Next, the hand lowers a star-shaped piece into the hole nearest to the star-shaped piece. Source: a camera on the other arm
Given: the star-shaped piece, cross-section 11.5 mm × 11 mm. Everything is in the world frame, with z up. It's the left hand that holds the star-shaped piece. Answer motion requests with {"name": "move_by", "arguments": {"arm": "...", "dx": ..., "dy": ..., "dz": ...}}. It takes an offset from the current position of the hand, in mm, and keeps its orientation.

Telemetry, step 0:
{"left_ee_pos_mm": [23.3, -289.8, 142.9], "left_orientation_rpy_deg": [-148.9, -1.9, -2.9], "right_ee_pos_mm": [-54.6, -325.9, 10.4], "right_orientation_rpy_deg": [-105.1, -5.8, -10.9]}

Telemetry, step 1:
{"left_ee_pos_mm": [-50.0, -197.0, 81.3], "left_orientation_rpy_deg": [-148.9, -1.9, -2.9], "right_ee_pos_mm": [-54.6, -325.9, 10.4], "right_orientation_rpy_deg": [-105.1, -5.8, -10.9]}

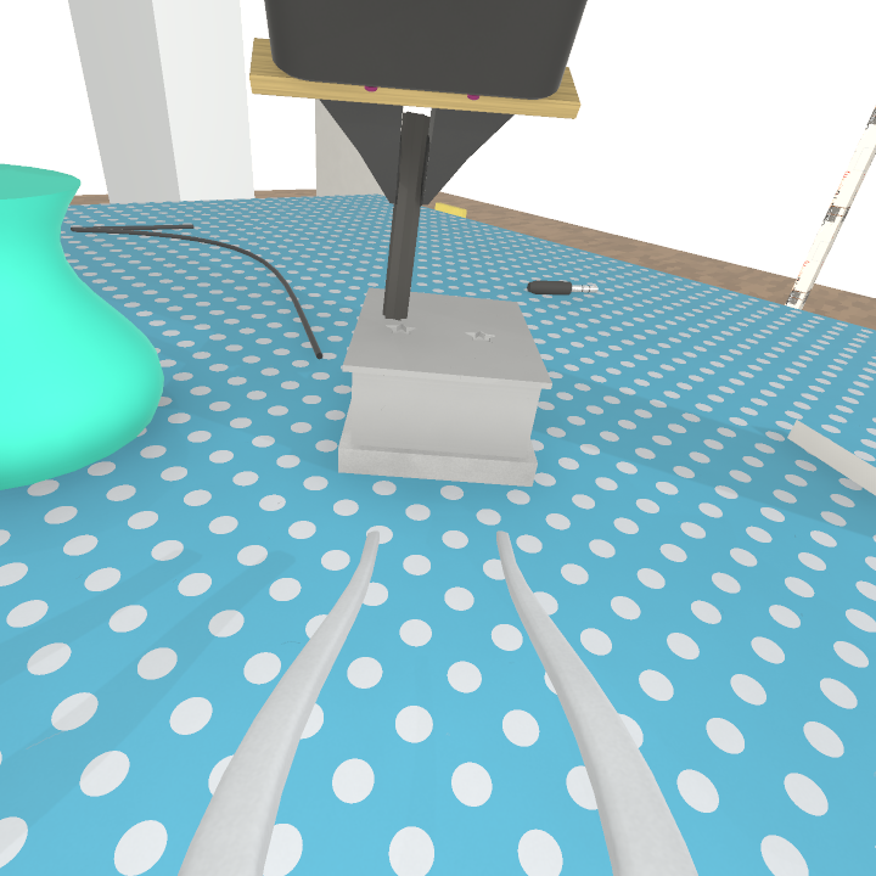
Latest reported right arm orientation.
[-105.1, -5.8, -10.9]
